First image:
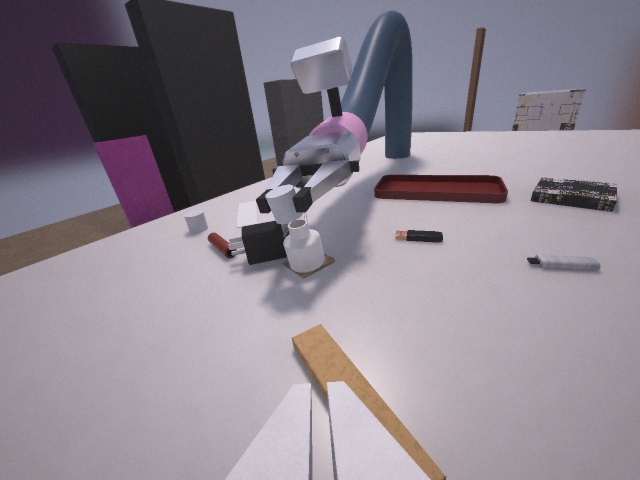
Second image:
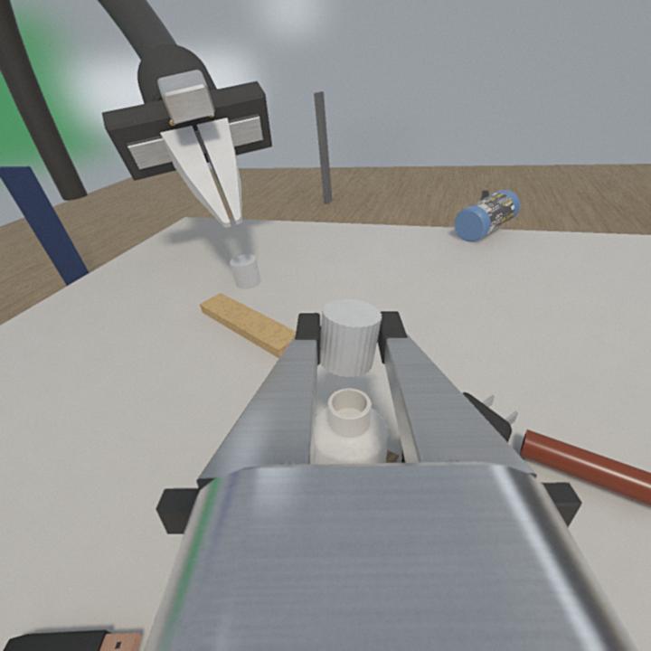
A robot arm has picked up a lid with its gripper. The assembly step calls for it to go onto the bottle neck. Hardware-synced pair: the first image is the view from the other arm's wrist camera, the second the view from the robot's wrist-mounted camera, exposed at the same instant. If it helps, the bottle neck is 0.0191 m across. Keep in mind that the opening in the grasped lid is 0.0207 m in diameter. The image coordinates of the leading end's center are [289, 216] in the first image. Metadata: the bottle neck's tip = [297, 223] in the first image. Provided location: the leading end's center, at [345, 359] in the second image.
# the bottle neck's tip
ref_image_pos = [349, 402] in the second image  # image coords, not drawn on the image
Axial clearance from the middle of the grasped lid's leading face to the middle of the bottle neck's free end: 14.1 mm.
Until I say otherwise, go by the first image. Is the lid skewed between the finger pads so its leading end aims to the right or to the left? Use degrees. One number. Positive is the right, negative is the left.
6

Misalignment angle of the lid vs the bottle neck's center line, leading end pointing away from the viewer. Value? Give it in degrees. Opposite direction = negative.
-2

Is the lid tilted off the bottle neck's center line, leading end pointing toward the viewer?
Yes

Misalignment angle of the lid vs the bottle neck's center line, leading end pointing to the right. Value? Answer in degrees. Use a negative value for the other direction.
6

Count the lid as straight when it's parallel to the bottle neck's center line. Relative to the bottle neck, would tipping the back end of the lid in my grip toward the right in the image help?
Yes

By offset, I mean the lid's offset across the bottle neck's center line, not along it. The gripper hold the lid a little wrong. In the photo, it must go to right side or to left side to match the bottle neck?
Right side

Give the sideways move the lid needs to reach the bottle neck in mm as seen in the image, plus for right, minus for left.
+5.1 mm

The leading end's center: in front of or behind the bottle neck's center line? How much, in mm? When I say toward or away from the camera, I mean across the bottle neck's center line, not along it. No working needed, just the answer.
11.2 mm in front

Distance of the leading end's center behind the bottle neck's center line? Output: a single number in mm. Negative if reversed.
-11.2
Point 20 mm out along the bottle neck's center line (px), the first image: [292, 204]
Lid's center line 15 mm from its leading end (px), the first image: [283, 201]
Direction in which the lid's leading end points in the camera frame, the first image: [0.29, 0.82, 0.49]
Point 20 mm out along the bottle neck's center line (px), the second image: [349, 366]
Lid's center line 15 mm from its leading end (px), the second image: [349, 331]
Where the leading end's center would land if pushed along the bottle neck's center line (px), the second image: [345, 383]
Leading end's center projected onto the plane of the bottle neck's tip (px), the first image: [293, 230]

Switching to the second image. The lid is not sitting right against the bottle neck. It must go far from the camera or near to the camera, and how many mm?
Near to the camera, by 12.2 mm.

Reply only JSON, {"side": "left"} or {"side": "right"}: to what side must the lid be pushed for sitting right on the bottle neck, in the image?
{"side": "right"}

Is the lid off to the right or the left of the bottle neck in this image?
The left
